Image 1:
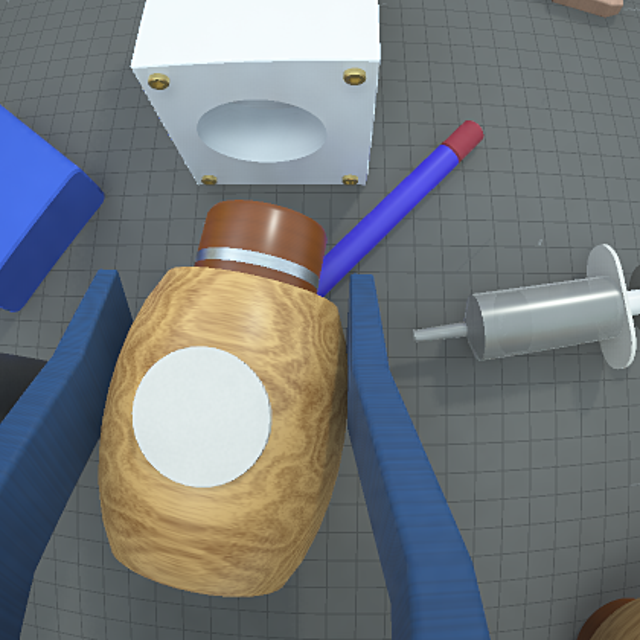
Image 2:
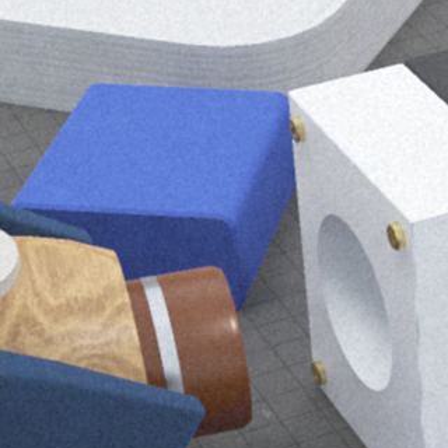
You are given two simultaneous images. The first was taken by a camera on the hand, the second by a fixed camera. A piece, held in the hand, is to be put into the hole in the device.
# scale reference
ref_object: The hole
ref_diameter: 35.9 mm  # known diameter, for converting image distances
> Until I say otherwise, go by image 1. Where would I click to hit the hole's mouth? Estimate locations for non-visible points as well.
(261, 134)
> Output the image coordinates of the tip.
(268, 223)
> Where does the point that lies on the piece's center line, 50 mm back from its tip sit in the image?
(226, 418)
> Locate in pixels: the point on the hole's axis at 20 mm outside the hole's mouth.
(256, 201)
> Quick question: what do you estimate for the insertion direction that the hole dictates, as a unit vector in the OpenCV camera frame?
[0.02, -0.97, 0.25]
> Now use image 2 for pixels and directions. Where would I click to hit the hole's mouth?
(353, 303)
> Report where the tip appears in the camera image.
(234, 346)
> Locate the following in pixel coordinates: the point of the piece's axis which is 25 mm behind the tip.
(102, 371)
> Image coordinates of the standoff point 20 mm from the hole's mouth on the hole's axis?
(258, 330)
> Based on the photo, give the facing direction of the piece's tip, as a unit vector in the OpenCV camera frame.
[0.95, -0.20, 0.24]
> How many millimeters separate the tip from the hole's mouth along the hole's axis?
26 mm
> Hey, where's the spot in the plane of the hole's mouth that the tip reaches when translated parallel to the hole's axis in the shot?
(360, 309)
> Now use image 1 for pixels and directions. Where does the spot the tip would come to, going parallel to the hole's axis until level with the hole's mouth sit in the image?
(273, 133)
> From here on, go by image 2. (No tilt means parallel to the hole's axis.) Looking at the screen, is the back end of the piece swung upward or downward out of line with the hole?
upward
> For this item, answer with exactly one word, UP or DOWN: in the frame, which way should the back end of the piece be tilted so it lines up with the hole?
DOWN
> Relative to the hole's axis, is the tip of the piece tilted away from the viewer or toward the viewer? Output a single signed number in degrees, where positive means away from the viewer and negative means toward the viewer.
-8
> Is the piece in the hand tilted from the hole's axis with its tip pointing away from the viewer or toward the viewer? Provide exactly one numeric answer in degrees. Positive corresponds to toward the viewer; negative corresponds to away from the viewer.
8
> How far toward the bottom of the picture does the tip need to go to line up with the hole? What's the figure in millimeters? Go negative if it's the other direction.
-2
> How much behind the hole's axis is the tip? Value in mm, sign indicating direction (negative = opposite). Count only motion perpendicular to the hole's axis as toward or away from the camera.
-3
